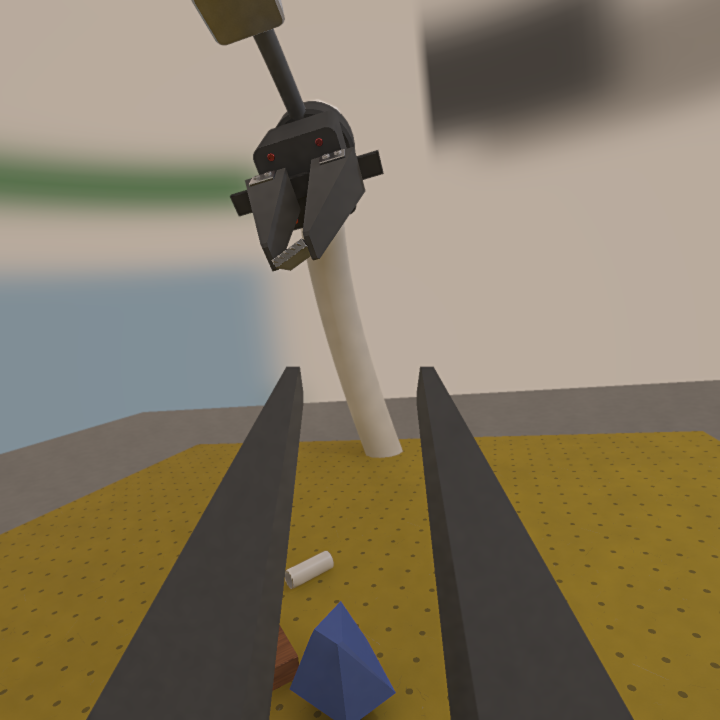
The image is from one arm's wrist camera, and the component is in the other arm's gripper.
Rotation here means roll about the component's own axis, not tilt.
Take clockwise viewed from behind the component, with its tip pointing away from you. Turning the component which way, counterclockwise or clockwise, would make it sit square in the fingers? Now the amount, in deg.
counterclockwise, 20 degrees
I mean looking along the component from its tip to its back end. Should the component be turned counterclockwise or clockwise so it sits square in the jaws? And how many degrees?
clockwise, 20 degrees
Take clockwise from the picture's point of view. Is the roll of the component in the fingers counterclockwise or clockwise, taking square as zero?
counterclockwise
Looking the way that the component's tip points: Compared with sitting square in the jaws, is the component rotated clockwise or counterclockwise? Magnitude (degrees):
clockwise, 20 degrees
